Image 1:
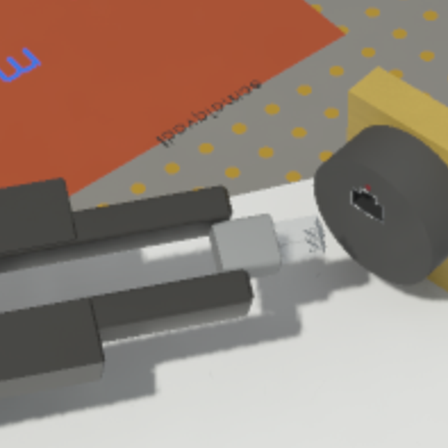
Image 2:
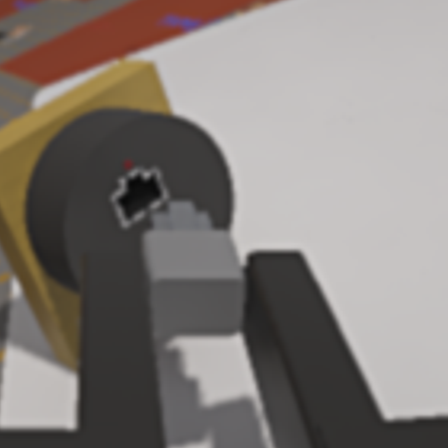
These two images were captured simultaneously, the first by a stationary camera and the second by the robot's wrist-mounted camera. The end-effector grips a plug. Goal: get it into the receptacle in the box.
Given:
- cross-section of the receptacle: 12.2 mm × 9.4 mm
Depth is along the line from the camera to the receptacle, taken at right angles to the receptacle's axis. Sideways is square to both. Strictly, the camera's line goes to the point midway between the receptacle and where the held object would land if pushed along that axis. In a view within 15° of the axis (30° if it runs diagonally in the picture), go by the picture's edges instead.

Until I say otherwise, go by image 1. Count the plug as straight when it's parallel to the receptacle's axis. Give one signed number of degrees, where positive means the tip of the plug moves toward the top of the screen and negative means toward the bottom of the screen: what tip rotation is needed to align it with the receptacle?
30
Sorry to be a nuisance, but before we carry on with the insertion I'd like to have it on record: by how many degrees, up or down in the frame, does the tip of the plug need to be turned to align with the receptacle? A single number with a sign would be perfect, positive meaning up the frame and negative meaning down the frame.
+30°
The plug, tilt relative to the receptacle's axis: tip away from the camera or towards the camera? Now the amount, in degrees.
Towards, 15°
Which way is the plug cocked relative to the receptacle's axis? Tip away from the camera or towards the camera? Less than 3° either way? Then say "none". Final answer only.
Towards
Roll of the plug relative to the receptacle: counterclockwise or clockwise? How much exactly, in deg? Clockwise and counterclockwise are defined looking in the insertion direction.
Clockwise, 22°
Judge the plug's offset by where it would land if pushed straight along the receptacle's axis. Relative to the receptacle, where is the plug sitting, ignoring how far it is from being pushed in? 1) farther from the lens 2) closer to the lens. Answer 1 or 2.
1
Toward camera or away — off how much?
2.8 mm away from the camera.
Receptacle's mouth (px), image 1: (367, 205)
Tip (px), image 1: (320, 235)
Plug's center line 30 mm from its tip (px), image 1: (227, 251)
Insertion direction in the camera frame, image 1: [0.71, -0.56, 0.43]
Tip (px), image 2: (178, 226)
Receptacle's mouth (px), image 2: (140, 197)
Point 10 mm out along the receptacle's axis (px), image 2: (166, 205)
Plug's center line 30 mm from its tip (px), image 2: (194, 298)
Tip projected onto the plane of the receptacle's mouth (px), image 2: (129, 209)
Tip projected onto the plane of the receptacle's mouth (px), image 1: (358, 202)
